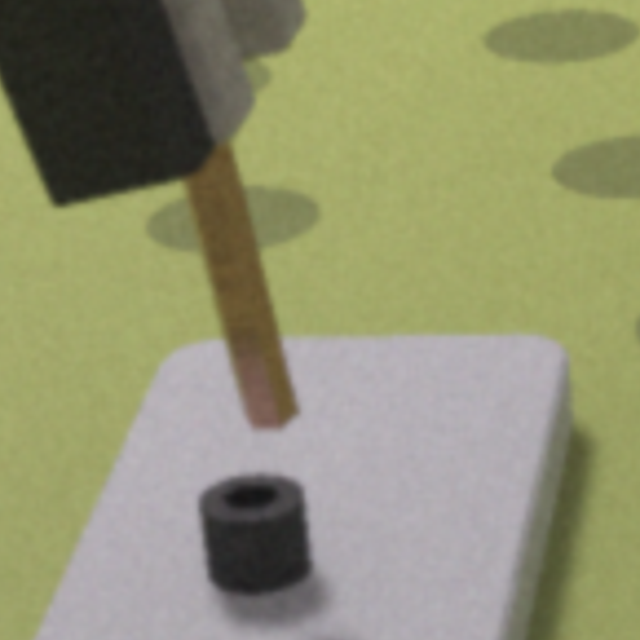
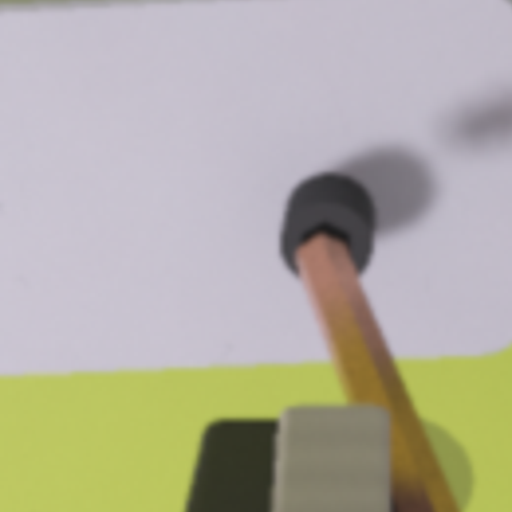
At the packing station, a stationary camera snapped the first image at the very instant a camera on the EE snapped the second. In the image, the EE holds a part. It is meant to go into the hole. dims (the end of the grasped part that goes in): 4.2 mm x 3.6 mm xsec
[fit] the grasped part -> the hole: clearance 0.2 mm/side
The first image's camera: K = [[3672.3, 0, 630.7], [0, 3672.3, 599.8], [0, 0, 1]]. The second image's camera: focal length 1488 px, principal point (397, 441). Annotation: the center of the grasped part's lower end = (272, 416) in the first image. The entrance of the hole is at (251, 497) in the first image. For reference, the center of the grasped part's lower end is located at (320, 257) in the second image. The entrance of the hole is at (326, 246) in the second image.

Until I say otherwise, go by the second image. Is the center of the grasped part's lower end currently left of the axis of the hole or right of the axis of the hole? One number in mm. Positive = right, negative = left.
-0.3
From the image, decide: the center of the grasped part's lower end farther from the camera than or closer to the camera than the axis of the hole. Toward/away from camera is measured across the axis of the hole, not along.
Closer
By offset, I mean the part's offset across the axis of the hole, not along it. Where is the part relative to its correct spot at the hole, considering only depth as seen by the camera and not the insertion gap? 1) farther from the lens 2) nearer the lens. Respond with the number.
2
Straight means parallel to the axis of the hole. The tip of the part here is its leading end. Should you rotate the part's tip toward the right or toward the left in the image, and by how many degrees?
Toward the right, 15°
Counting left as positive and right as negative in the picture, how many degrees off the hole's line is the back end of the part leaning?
-15°
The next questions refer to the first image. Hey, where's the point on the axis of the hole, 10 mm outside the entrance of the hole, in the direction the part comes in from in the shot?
(236, 371)
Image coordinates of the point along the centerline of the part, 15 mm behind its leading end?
(229, 250)
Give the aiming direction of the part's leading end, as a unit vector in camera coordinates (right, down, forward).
[0.13, 0.73, 0.67]
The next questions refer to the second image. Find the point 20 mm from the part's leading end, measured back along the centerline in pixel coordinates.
(379, 401)
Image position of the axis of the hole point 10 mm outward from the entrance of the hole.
(318, 305)
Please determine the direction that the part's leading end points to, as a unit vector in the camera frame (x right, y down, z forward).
[-0.23, -0.58, 0.78]
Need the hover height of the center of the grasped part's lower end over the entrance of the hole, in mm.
6.5
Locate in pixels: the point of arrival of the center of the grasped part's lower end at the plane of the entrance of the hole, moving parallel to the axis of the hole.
(325, 220)
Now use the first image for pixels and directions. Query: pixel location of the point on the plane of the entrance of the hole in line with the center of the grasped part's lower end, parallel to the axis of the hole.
(281, 497)
